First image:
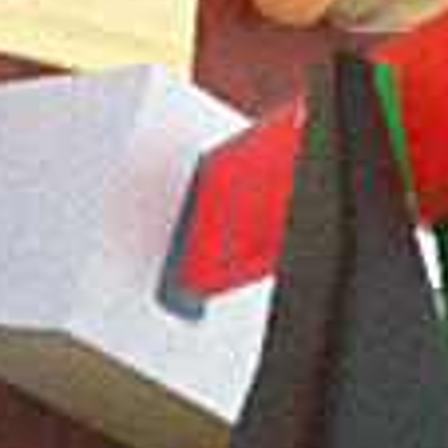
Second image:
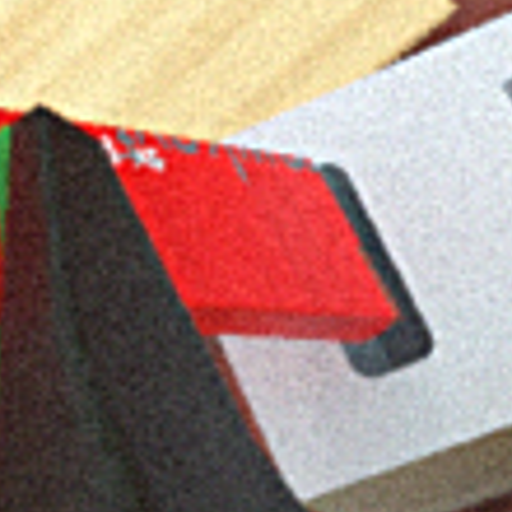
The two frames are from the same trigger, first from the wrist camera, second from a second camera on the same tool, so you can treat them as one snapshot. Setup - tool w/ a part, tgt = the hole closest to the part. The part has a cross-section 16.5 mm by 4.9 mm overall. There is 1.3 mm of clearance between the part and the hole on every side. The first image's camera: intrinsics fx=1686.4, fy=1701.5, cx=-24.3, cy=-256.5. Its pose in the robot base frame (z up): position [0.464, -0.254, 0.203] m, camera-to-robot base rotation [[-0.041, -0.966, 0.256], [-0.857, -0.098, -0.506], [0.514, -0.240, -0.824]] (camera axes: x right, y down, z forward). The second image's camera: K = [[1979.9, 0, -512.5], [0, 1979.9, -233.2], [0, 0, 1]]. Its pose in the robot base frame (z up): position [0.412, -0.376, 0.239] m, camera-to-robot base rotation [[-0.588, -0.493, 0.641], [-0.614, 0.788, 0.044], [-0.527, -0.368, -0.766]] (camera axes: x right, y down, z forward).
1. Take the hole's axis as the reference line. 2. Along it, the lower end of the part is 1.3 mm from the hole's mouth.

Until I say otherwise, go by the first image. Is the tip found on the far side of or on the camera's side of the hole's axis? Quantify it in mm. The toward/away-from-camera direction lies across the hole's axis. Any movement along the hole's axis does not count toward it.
0.6 mm to the far side

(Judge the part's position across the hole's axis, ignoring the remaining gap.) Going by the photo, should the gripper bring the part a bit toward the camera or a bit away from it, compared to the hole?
A bit toward the camera, 0.6 mm.

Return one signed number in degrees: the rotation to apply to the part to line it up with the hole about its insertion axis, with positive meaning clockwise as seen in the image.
3.2

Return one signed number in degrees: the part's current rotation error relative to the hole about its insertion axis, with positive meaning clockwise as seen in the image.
-3.2

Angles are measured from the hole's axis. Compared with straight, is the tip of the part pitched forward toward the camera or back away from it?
The tip is pitched back away from the camera.

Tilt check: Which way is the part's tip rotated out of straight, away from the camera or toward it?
The tip is rotated 17.2° away from the camera.

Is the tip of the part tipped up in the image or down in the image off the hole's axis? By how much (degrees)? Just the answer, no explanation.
9.0 degrees down

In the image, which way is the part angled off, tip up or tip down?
Tip down

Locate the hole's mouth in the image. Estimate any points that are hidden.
[200, 236]

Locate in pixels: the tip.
[211, 221]

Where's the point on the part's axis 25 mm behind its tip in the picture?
[298, 180]

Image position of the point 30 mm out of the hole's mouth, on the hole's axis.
[386, 235]

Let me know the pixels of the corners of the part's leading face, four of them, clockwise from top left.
[212, 152], [241, 164], [211, 293], [180, 281]

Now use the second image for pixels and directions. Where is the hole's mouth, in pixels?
[349, 268]

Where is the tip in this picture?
[336, 248]

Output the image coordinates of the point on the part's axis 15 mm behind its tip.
[247, 238]

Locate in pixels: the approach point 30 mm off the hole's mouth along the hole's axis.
[276, 202]

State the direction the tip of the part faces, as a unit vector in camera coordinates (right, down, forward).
[0.77, 0.20, 0.60]

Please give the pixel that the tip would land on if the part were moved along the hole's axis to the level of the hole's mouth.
[339, 251]

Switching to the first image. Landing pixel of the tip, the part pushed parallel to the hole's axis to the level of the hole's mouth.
[204, 221]

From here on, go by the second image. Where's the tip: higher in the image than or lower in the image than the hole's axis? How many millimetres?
1.6 mm higher
